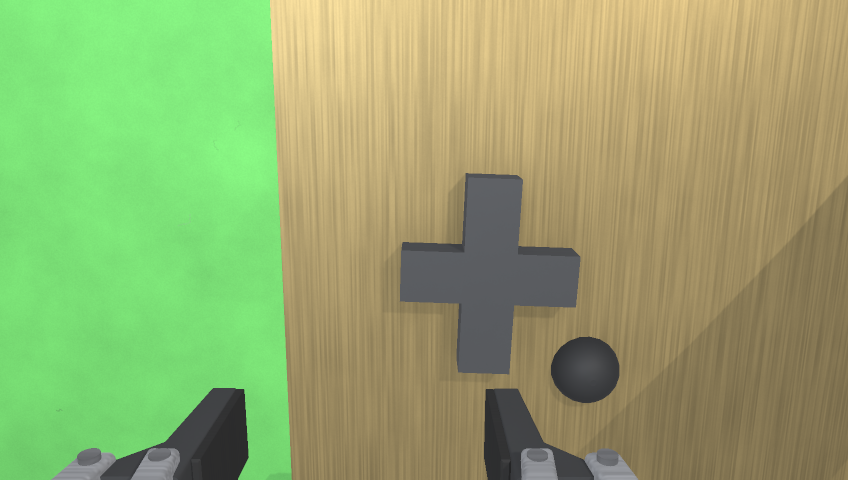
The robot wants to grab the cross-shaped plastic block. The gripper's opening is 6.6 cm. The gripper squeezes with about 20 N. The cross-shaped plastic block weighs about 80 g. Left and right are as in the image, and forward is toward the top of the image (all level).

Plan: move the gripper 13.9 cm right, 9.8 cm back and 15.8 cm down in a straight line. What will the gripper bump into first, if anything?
Nothing
